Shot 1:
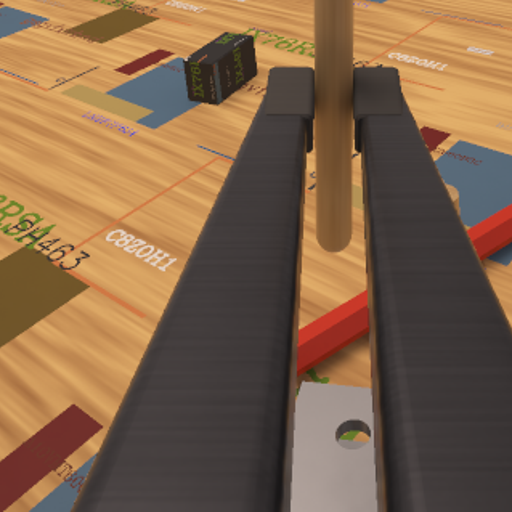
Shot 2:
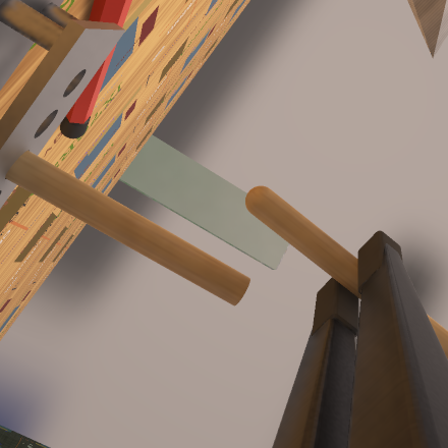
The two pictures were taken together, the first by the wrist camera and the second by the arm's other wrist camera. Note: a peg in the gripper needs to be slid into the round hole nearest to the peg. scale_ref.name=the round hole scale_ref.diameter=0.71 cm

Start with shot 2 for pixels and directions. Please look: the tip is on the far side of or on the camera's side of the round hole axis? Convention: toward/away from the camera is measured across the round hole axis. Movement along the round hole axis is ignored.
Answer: camera's side
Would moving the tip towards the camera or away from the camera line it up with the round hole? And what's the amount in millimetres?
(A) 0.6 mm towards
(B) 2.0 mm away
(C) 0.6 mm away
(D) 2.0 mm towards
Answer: C
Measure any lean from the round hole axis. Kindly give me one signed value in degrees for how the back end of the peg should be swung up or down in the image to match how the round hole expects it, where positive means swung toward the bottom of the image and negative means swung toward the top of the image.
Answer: -6°
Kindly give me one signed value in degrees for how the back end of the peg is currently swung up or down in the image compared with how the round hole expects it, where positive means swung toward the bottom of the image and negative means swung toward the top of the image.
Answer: +6°
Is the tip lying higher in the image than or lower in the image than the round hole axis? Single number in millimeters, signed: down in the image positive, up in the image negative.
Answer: 0.2
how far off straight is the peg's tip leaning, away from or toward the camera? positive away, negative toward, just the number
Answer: +2°
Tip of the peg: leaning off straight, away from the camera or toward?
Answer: Away
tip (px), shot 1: (333, 247)
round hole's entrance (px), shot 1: (353, 434)
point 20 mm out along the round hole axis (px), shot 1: (344, 349)
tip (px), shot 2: (248, 191)
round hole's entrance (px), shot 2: (74, 83)
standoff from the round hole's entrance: 43.0 mm
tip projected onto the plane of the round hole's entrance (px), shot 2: (73, 83)
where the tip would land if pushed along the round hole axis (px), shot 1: (352, 437)
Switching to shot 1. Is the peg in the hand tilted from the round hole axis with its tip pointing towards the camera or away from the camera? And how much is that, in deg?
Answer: away, 5°
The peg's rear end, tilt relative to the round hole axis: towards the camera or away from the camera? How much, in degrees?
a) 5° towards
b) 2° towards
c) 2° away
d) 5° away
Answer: a
